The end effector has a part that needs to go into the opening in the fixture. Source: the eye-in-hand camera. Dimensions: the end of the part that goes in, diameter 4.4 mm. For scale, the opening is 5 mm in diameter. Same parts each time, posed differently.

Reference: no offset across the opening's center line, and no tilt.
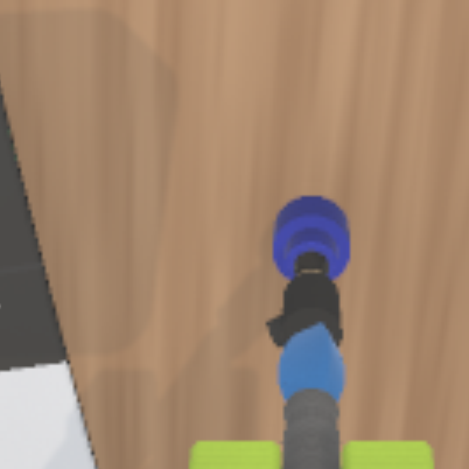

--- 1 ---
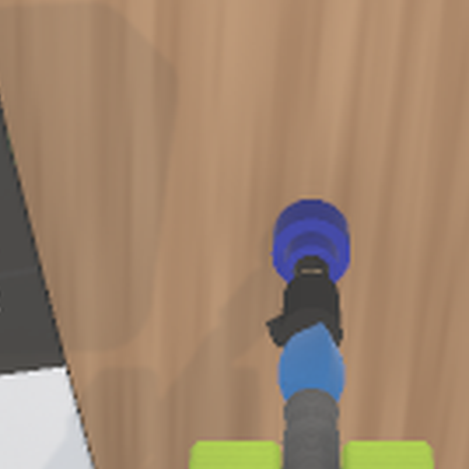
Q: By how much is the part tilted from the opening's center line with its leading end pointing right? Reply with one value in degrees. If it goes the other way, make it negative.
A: 0
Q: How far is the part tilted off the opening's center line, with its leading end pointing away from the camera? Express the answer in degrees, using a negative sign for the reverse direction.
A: 0
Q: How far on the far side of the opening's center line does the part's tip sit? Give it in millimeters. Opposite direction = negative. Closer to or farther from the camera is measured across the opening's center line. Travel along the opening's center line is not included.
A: 0.0

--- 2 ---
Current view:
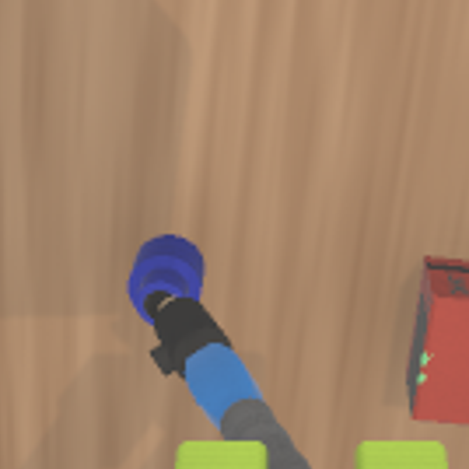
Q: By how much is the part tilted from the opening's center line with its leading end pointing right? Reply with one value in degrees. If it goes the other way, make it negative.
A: -18
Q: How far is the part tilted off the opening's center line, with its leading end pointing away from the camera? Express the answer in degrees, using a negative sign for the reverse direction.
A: 9
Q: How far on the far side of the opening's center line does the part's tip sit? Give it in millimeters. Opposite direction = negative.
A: -7.2

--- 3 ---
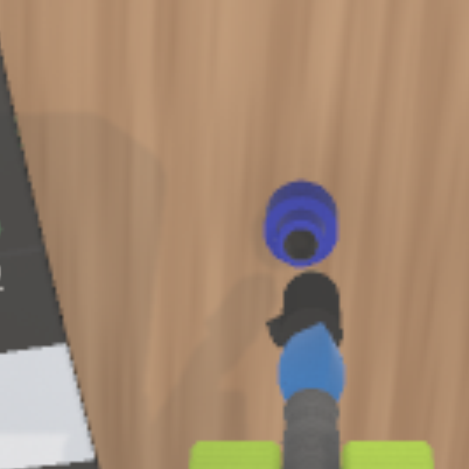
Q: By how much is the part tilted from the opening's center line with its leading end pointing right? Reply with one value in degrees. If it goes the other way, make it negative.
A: 0
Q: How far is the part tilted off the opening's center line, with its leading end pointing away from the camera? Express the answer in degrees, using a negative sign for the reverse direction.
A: -3
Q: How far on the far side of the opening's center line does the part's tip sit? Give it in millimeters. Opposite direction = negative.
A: 0.2

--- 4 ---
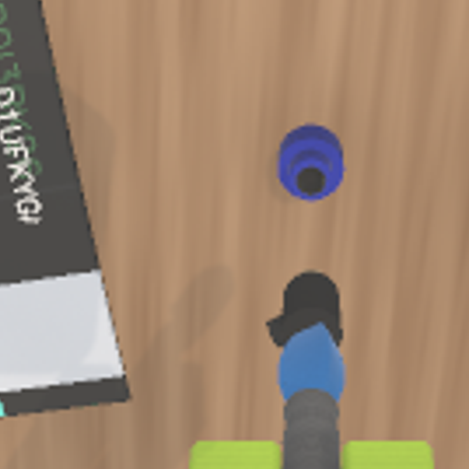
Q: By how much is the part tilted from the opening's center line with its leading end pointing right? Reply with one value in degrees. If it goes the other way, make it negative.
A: 0
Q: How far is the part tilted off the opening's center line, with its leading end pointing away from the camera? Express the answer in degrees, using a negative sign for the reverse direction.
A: 0
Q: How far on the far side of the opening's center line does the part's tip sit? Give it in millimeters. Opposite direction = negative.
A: -0.2

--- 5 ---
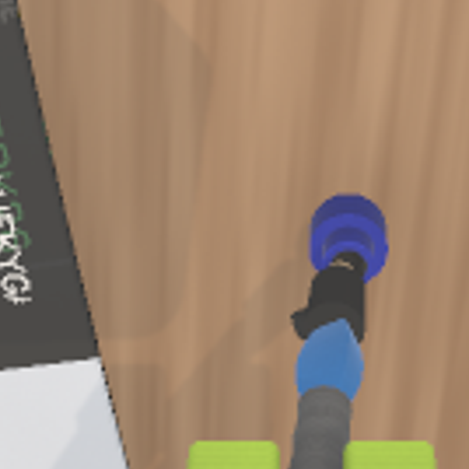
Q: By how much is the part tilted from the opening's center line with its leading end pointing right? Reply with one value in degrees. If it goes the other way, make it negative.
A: 3
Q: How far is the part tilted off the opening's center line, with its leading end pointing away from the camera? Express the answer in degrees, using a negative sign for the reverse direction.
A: -1
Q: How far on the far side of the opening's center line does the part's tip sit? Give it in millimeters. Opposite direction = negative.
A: -0.3

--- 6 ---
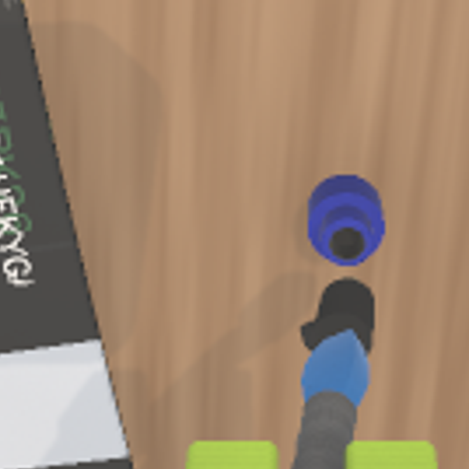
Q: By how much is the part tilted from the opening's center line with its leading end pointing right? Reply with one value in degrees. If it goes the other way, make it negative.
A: 5
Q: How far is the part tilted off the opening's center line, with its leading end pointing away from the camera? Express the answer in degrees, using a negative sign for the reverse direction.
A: 1
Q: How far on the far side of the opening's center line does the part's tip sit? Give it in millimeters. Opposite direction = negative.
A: 3.5

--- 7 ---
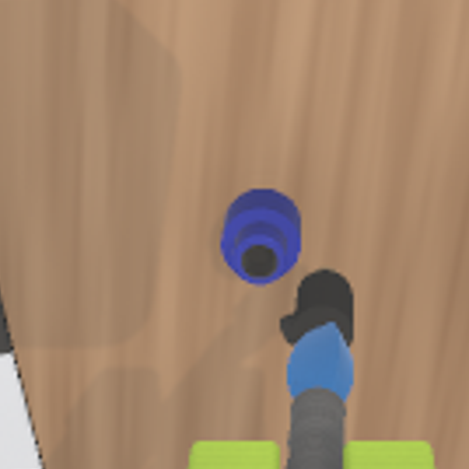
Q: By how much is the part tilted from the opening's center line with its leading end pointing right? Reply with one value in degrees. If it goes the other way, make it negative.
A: 2
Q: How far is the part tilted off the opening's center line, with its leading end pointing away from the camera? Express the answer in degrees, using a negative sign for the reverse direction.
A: 0
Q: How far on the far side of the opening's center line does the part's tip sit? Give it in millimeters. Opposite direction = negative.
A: 2.0
